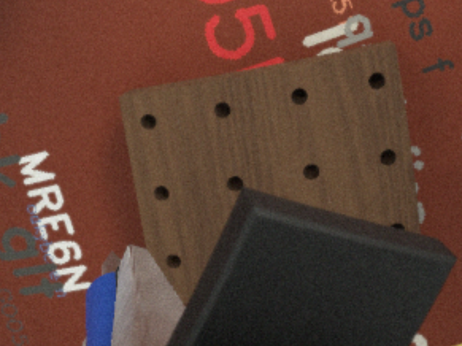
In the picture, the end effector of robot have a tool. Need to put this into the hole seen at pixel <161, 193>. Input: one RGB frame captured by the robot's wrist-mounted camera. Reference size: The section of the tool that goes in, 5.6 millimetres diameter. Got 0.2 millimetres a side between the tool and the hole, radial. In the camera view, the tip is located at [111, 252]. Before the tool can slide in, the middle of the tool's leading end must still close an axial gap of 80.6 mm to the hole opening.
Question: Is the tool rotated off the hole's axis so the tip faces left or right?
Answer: Left
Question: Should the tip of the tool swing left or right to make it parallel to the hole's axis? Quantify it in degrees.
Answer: 20° right
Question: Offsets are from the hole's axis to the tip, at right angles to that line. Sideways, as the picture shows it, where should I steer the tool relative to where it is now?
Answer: Further left
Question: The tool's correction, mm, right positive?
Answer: -5.5 mm
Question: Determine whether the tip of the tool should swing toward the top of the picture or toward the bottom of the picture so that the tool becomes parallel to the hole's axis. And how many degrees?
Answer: 5° down
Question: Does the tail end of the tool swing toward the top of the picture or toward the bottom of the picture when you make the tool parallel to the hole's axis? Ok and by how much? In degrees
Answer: 5° up
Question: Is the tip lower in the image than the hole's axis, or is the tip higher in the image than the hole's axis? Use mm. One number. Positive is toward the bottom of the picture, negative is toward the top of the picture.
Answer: -8.7
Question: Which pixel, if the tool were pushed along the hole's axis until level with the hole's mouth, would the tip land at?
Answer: [176, 172]
